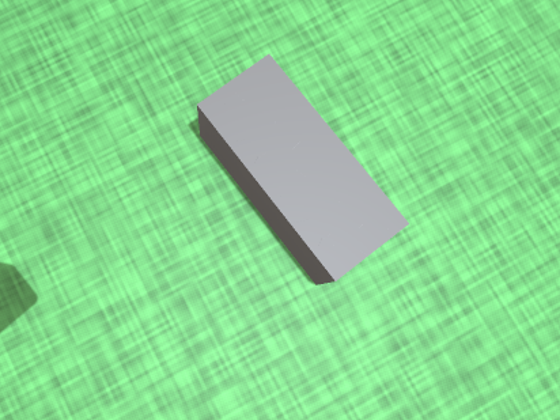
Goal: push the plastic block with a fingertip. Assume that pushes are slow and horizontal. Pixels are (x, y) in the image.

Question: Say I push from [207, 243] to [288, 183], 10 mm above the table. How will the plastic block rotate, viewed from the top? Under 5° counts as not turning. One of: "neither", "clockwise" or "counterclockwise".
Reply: neither
